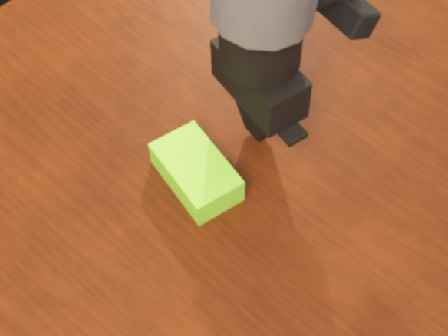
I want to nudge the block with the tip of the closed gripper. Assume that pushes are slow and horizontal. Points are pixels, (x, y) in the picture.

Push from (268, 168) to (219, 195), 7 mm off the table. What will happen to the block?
It slides, and turns clockwise by about 25° (seen from above).

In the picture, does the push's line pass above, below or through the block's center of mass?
Below it

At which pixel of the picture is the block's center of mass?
(196, 171)

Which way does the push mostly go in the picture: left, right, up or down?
left
